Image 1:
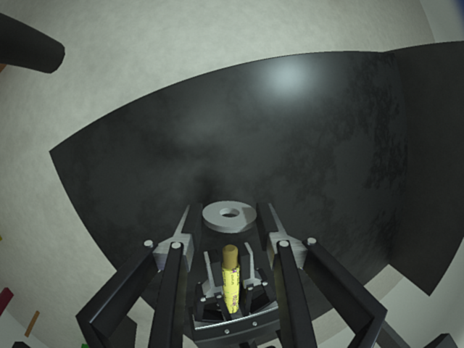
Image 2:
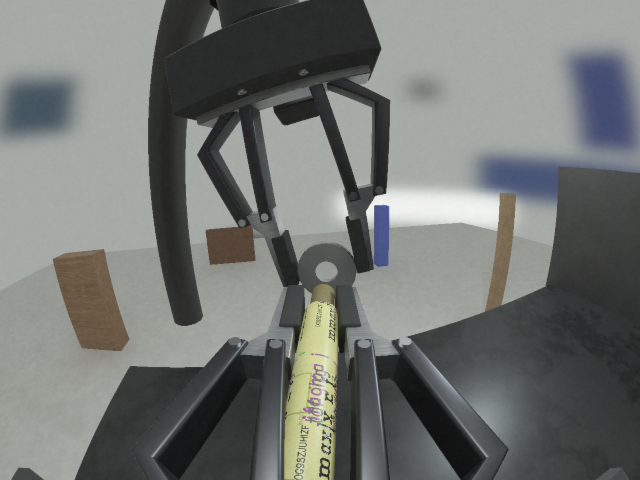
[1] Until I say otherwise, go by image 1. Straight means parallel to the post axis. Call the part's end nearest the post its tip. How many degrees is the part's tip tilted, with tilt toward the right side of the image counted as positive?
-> -2°
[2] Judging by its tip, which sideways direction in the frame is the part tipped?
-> Left
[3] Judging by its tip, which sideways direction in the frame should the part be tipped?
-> Right
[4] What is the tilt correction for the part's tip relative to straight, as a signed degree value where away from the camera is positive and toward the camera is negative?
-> +4°
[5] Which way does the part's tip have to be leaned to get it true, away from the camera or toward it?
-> Away
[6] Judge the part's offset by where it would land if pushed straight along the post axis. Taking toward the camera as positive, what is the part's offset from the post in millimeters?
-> -1.5 mm
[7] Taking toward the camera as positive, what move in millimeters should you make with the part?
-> 1.5 mm
